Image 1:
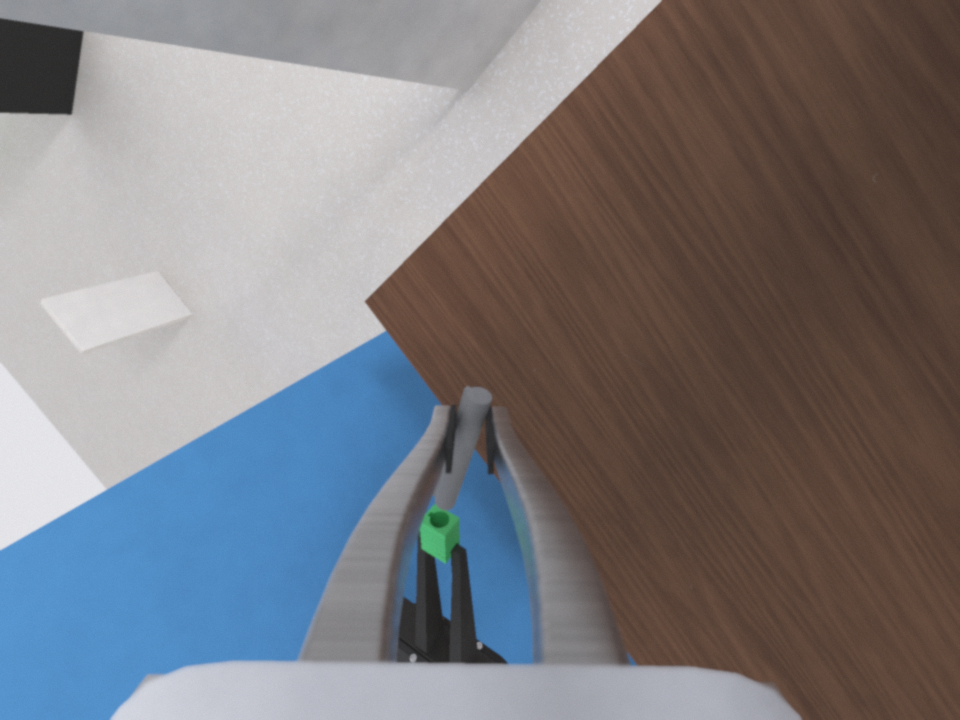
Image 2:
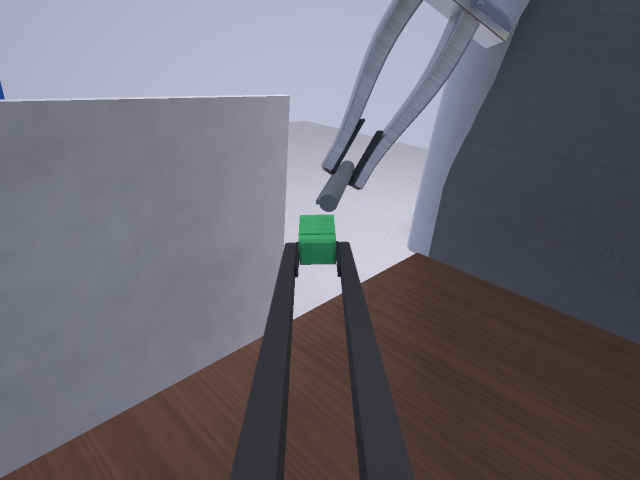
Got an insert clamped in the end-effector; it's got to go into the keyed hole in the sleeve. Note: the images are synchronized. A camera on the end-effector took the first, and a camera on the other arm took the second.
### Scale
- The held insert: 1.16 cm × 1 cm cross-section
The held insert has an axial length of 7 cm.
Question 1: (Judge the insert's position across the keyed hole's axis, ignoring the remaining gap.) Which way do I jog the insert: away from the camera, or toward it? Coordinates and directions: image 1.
away
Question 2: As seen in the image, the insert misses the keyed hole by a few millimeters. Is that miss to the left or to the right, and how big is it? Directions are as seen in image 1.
To the right, 3.1 mm
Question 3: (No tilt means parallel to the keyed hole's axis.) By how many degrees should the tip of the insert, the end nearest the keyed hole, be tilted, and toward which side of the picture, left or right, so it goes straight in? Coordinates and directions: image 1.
12.3° to the right
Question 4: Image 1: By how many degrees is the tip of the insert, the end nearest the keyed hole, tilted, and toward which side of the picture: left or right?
12.3° to the left
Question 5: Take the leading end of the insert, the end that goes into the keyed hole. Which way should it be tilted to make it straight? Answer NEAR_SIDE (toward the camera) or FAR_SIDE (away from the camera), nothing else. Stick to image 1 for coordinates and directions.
NEAR_SIDE
